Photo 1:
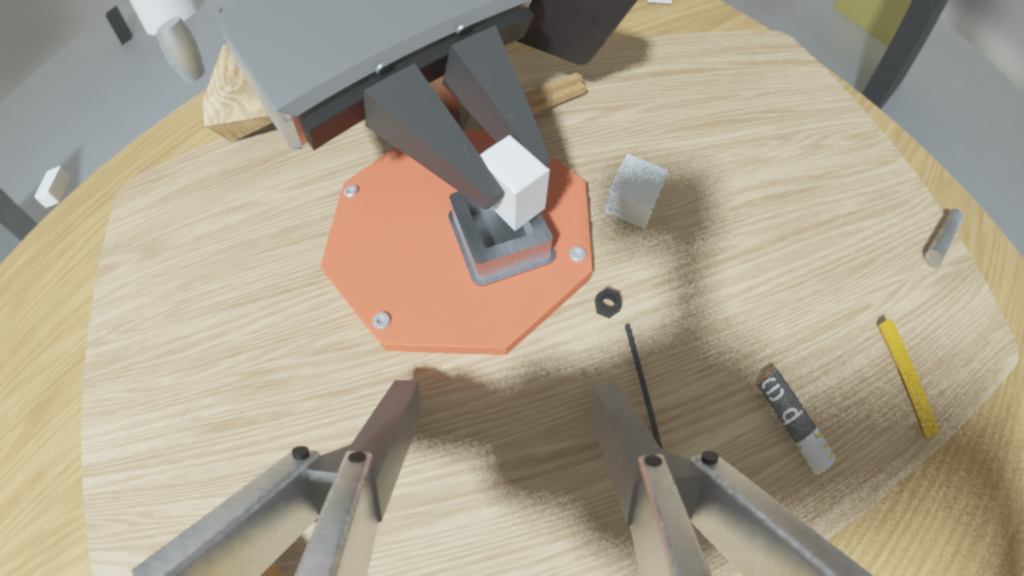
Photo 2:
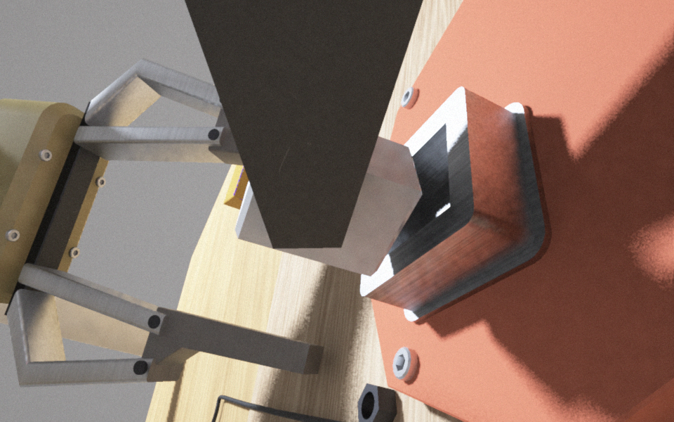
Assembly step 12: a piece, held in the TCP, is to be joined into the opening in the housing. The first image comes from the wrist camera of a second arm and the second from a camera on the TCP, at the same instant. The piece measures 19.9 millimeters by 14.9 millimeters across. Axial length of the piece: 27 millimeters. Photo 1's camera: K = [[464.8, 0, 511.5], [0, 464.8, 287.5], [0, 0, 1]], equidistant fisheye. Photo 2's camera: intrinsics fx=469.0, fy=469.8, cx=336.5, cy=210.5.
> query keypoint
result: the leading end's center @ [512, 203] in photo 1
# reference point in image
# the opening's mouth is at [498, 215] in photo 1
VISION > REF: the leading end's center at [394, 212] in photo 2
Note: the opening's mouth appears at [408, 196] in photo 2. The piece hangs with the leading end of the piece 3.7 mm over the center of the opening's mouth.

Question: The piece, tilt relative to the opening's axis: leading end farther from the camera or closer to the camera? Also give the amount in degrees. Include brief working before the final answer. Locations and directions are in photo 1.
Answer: Leading end at [512, 203]
20 mm back along its center line: [512, 173]
If it were straight, that would be at [511, 167]
The difference has a component of 4.9 px closer to the camera
At about 2.13 px/mm, that's 4.9 / 2.13 = 2.3 mm
Its tail end leans asin(2.3 / 20) = 7° that way, so its leading end points farther from the camera
Final answer: 7° farther
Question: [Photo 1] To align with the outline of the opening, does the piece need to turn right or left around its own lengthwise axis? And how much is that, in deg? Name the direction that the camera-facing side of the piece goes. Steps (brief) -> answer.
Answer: Across its leading end, its midline runs from [499, 213] to [525, 194]
Matched to the opening, that would run from [496, 208] to [528, 198]
So it's rolled about 20° right
Final answer: 20° left
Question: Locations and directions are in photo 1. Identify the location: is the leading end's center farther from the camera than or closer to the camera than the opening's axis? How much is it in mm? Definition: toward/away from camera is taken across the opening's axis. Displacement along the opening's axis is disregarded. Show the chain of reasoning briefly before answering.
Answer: Photo 1: leading end at [512, 203], opening at [498, 215]
Photo 2: leading end at [394, 212], opening at [408, 196]
Let g be the gap along the axis, d the offset away from photo 1's camera, and s the offset to the right in photo 1
s ≈ 5.4 mm
In photo 1 it looks 4.3 mm out along the axis: 0.6 g + 0.8 d - 0.02 s = 4.3
In photo 2 it looks 1.2 mm out along the axis: 0.9 g - 0.4 d - 0.18 s = 1.2
Solving: g = 3.6 mm, d = 2.8 mm
Final answer: 2.8 mm farther
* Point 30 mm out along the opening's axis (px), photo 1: [495, 161]
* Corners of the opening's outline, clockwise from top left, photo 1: [465, 200], [511, 186], [534, 232], [485, 248]
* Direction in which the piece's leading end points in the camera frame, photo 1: [0.00, 0.36, 0.93]
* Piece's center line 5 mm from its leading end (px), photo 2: [369, 204]
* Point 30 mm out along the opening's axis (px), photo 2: [264, 138]
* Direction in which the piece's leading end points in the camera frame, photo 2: [0.93, 0.29, 0.21]
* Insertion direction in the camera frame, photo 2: [0.89, 0.33, 0.31]
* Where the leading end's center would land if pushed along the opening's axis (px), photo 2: [411, 219]
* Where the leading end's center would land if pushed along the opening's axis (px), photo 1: [512, 209]
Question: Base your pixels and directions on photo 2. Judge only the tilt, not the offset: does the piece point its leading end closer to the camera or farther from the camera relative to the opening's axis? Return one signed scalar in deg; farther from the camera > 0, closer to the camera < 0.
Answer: -6
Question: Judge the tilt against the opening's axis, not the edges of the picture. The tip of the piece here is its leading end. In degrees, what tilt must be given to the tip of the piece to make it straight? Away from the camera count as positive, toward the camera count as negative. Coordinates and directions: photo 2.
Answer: +6°
